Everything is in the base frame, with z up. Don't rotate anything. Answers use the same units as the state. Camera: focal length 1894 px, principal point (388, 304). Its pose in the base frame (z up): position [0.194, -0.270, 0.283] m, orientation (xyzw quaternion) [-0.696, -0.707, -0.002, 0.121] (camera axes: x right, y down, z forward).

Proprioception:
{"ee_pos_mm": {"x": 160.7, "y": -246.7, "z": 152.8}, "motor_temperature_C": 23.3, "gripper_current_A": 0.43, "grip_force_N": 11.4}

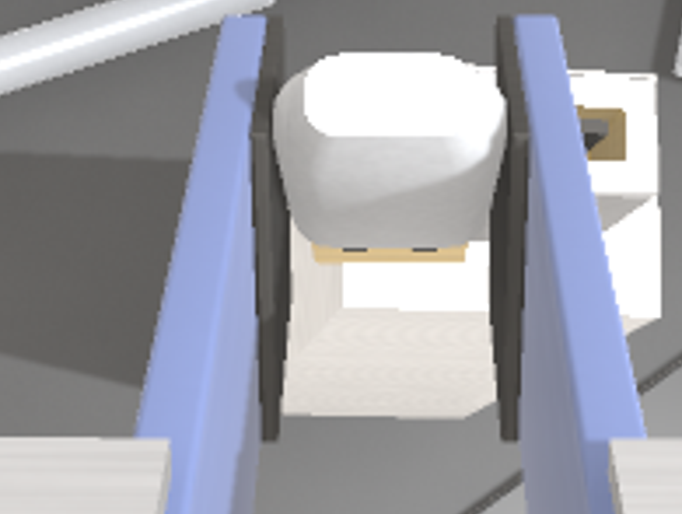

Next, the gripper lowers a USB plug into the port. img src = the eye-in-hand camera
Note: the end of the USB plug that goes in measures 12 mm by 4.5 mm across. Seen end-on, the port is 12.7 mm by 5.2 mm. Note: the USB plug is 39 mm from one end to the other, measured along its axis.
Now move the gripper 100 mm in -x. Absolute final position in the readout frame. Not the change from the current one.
{"x": 60.7, "y": -246.7, "z": 152.8}
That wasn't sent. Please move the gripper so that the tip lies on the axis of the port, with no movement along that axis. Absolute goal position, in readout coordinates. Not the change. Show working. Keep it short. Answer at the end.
Now at {"x": 160.7, "y": -246.7, "z": 152.8}
Move by {"x": -14.1, "y": 19.0, "z": 0.0}
x: 160.7 - 14.1 = 146.6
y: -246.7 + 19.0 = -227.7
z: 152.8 + 0.0 = 152.8
Answer: {"x": 146.6, "y": -227.7, "z": 152.8}
